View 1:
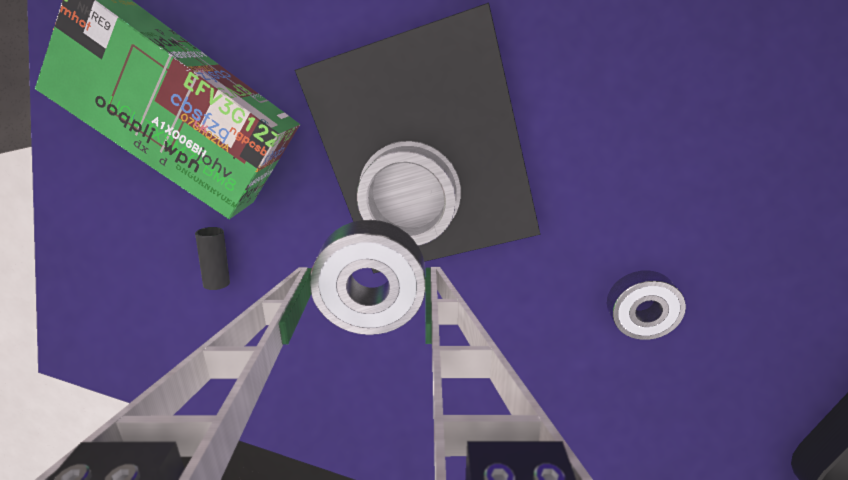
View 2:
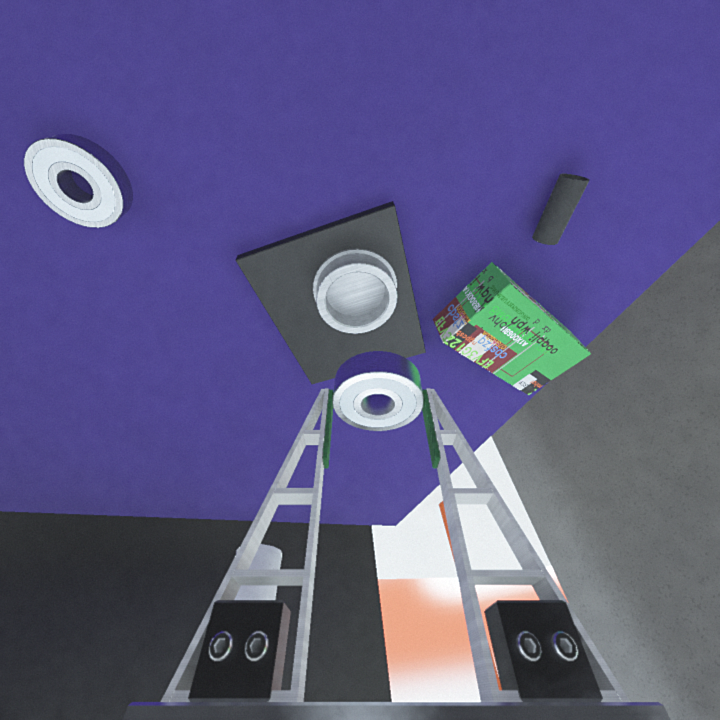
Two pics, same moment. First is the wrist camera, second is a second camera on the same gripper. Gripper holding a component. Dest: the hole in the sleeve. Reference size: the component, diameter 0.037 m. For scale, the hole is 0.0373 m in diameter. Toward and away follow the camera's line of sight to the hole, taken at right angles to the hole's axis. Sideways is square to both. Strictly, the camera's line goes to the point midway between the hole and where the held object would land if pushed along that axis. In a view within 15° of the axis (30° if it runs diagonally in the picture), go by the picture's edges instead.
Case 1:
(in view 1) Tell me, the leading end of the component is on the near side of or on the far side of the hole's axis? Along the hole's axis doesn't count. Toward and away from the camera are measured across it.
far side
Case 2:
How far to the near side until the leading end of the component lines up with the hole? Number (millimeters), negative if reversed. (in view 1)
2.9
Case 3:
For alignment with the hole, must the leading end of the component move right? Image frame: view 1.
yes
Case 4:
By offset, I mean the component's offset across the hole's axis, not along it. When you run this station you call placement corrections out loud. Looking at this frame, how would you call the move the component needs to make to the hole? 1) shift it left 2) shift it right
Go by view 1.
2
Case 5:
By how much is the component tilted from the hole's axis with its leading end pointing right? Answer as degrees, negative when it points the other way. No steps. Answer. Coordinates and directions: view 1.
-6
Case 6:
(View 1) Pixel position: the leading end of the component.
(371, 269)
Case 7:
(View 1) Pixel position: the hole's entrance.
(405, 201)
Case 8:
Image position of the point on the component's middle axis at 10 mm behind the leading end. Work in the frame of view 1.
(368, 284)
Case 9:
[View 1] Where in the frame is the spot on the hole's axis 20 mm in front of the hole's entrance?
(399, 215)
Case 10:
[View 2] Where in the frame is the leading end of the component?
(377, 383)
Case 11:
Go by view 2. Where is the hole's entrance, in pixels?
(357, 301)
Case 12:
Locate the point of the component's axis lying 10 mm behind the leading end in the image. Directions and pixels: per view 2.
(377, 400)
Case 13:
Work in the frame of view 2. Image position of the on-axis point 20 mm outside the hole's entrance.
(360, 321)
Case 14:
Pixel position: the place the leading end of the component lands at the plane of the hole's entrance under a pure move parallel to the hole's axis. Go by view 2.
(361, 298)
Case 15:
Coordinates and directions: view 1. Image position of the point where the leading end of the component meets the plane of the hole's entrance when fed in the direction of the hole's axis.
(400, 205)
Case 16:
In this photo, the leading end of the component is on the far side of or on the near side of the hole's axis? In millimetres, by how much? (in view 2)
1.6 mm to the near side
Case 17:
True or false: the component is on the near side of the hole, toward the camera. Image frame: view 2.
True
